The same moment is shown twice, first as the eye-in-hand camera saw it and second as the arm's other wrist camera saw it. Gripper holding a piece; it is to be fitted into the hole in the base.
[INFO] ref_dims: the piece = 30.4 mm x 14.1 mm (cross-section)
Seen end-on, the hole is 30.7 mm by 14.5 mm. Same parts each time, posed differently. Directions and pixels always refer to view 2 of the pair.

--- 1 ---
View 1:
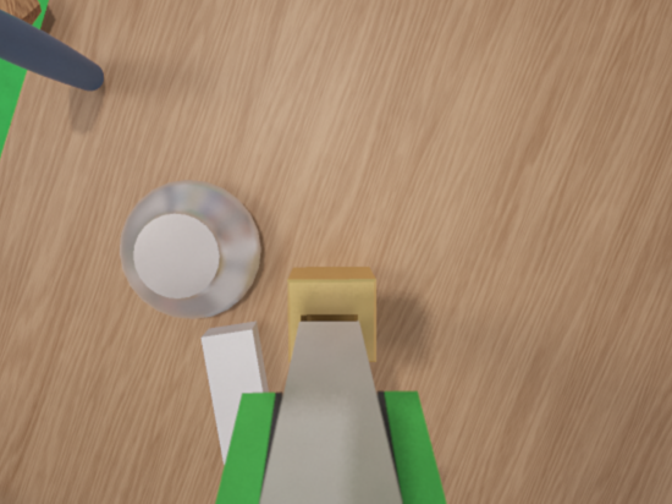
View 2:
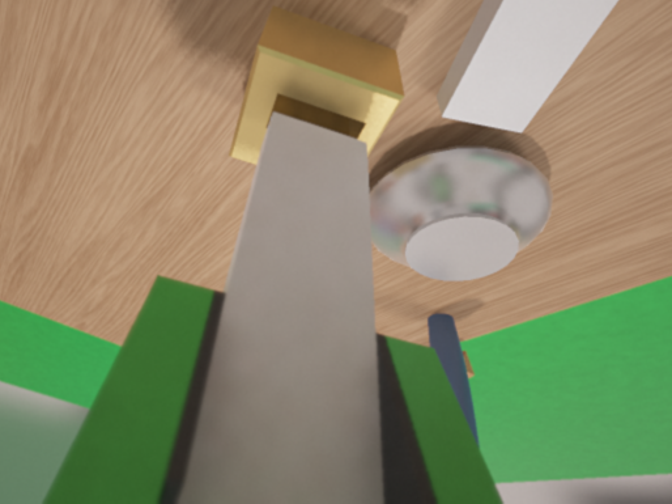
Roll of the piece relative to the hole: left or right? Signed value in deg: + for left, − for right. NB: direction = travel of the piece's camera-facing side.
0.0

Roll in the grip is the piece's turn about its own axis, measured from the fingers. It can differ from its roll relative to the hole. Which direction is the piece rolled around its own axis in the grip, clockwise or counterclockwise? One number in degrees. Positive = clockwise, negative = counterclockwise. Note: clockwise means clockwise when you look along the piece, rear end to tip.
0.0

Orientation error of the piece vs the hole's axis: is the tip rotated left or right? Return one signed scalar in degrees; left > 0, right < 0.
0.0

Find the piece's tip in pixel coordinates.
[312, 144]

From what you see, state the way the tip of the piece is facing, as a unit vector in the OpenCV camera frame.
[0.12, -0.70, 0.71]

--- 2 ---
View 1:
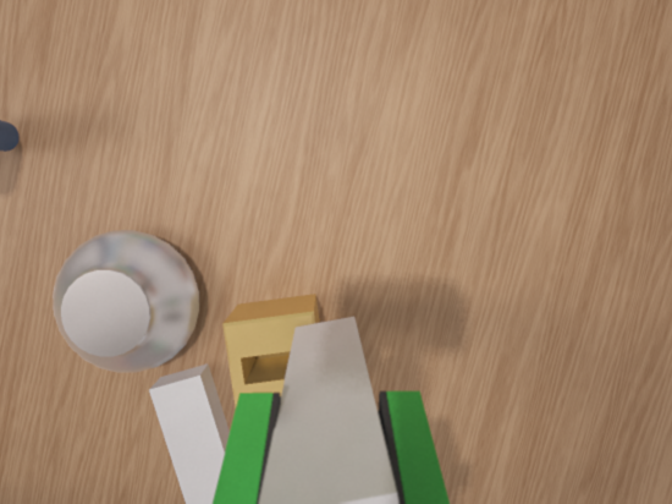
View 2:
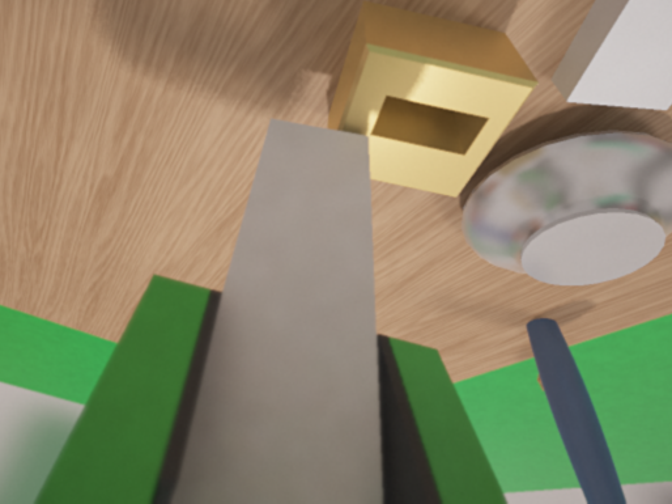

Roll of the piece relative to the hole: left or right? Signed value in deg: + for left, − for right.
2.7

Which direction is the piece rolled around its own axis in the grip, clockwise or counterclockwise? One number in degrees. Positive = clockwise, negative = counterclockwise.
-9.9

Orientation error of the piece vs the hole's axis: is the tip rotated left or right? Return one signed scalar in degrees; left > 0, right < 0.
-0.5

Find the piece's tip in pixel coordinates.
[315, 145]

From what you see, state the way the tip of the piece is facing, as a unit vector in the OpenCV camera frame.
[0.13, -0.69, 0.71]

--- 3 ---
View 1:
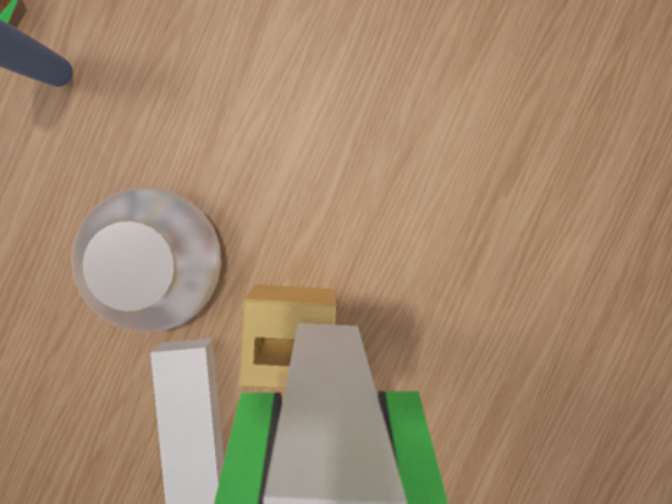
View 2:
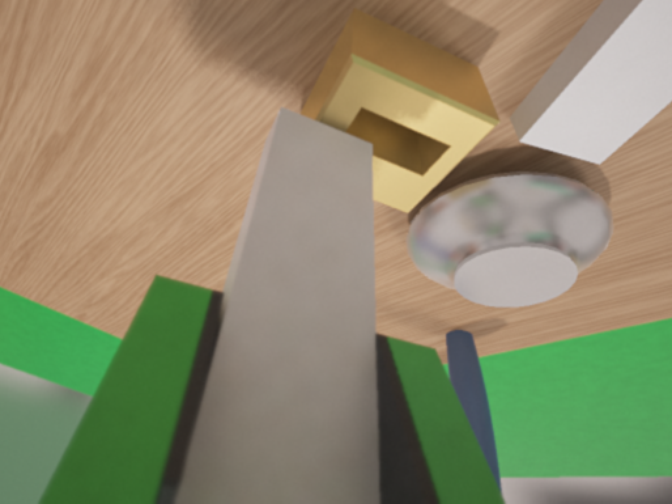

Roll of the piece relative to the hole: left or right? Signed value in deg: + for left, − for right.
0.2

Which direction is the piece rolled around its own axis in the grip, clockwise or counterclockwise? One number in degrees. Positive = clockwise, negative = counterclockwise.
4.1

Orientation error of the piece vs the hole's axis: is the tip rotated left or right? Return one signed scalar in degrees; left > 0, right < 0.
0.2

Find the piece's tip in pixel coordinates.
[317, 142]

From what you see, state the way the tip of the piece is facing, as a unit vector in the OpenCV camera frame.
[0.14, -0.71, 0.69]

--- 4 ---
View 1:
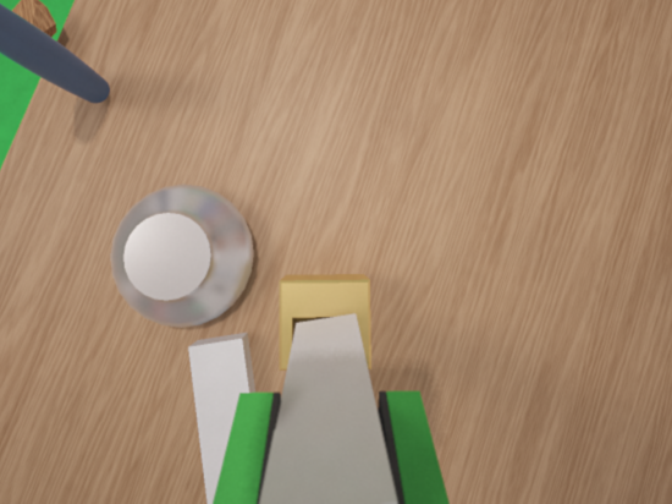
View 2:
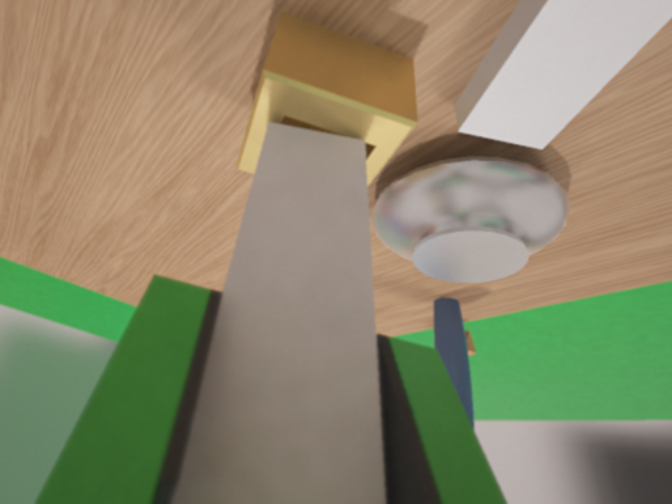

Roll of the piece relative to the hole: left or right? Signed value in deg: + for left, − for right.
8.8

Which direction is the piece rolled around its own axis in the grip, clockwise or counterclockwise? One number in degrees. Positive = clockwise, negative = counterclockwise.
-8.7

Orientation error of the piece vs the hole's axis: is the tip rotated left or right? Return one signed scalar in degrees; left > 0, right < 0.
2.0

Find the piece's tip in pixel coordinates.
[312, 149]

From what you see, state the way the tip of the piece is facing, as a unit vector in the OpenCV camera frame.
[0.12, -0.68, 0.73]

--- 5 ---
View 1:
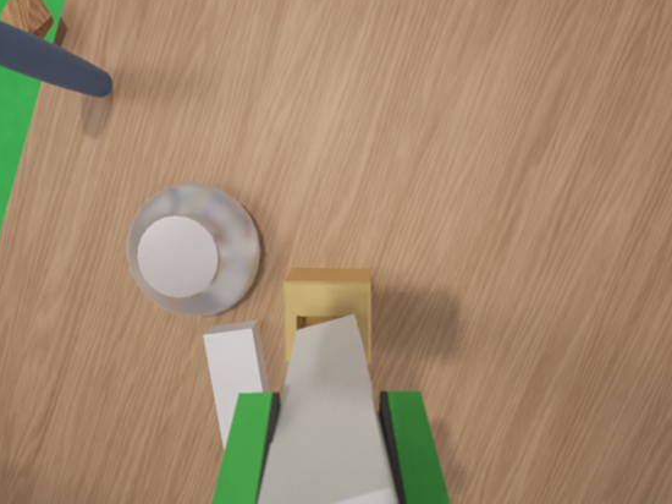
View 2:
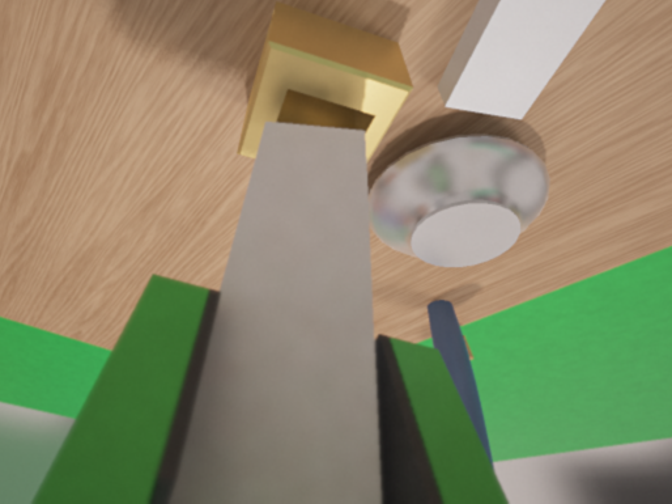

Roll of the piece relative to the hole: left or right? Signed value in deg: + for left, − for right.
15.5

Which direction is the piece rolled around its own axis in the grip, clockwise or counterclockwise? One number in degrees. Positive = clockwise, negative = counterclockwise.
-15.5

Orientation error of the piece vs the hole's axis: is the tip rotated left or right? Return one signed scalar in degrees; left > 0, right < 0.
-3.7

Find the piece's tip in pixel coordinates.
[313, 144]

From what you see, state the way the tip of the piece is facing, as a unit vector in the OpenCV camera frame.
[0.12, -0.70, 0.71]

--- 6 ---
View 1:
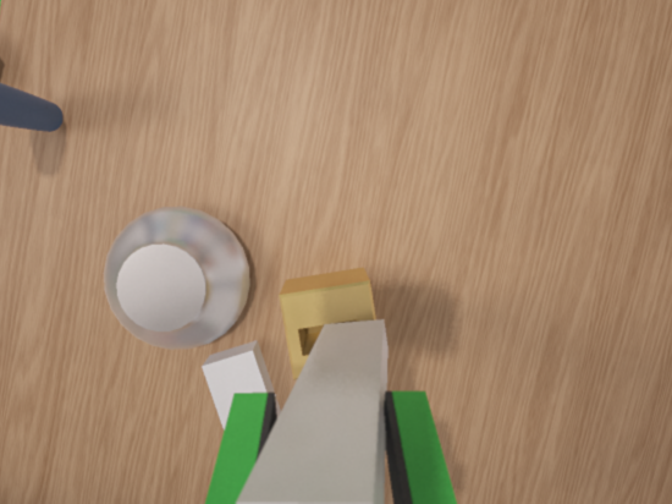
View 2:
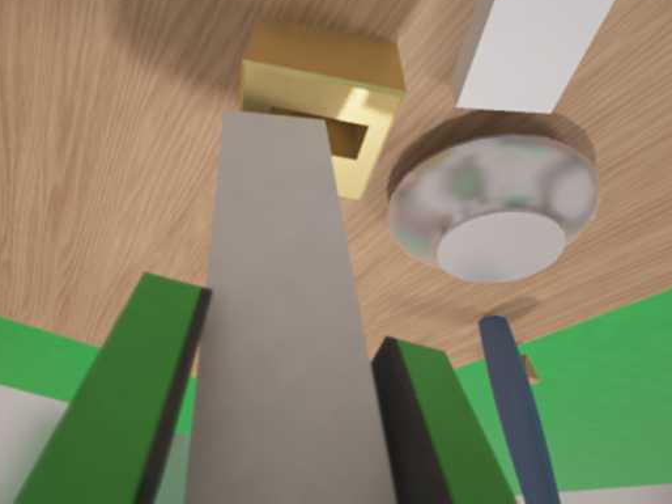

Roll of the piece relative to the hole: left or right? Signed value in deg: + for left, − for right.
-0.7

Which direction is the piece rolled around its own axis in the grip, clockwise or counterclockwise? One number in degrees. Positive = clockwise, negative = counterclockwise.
-7.9

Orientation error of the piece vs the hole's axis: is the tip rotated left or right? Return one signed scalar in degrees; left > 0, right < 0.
9.8

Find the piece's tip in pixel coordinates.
[272, 133]

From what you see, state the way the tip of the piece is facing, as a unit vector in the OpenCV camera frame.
[-0.05, -0.74, 0.68]
